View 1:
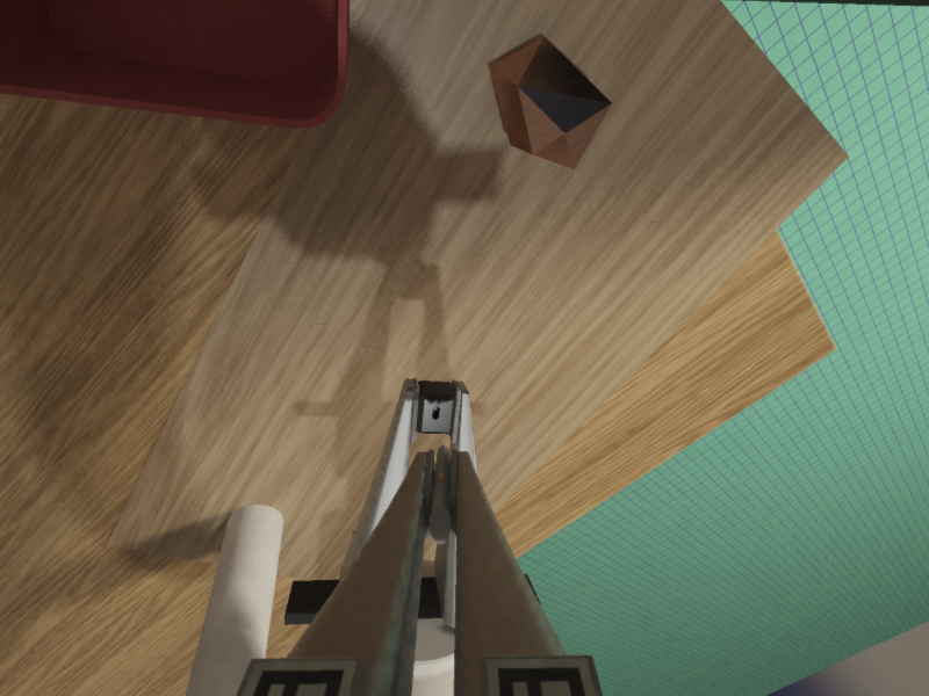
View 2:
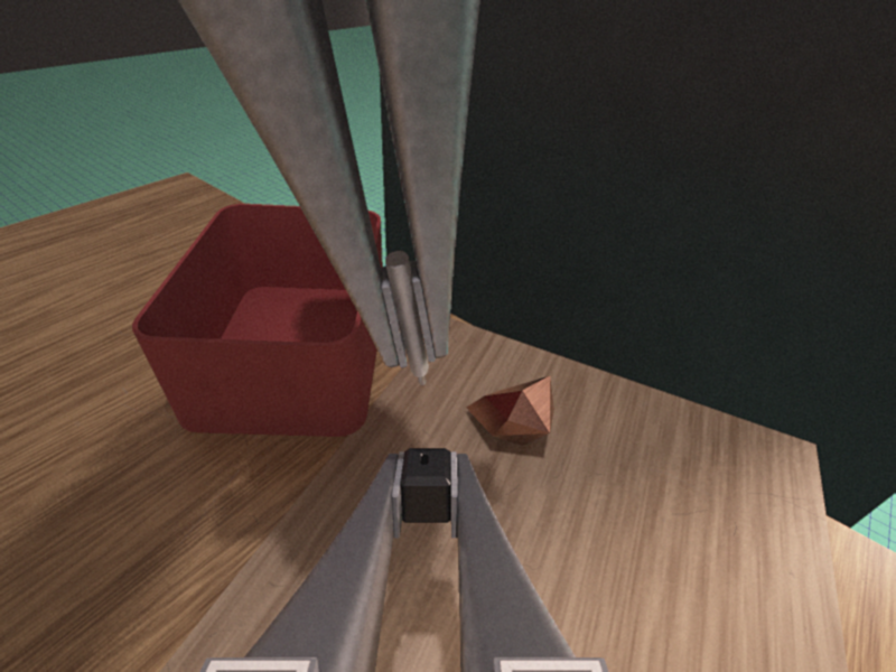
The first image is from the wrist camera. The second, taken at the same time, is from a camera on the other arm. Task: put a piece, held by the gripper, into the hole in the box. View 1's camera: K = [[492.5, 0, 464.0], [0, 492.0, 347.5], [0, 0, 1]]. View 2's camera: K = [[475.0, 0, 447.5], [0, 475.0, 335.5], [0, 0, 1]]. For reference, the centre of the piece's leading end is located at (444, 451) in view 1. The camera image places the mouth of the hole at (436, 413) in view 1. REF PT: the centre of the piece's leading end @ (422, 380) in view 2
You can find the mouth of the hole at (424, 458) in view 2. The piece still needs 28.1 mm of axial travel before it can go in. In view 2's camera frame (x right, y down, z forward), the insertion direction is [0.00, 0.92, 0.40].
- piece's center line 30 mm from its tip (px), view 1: (441, 510)
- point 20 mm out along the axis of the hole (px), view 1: (442, 436)
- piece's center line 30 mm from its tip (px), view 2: (401, 281)
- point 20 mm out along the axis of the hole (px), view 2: (423, 402)
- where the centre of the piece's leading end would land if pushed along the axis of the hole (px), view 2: (424, 462)
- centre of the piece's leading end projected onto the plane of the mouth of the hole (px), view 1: (435, 416)
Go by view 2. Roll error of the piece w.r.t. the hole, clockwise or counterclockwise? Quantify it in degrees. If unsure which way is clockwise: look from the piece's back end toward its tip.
counterclockwise, 7°
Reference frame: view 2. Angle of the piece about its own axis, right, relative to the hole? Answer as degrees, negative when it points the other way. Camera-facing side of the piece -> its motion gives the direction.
+7
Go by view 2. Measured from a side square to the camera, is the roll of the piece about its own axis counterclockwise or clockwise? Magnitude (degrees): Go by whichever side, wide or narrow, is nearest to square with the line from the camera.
clockwise, 2°
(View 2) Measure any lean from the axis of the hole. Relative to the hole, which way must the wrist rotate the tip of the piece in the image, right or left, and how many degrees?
Left, 9 degrees
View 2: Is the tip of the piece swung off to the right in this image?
Yes.
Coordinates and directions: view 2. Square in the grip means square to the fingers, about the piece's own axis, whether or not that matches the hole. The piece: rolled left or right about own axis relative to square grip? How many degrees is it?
0°
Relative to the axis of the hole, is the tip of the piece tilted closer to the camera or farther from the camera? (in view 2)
farther
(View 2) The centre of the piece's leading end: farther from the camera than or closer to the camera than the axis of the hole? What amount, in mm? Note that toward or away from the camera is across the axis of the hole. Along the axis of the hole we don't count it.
closer, 2 mm
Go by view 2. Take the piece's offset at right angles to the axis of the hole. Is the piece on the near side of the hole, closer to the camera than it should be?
Yes
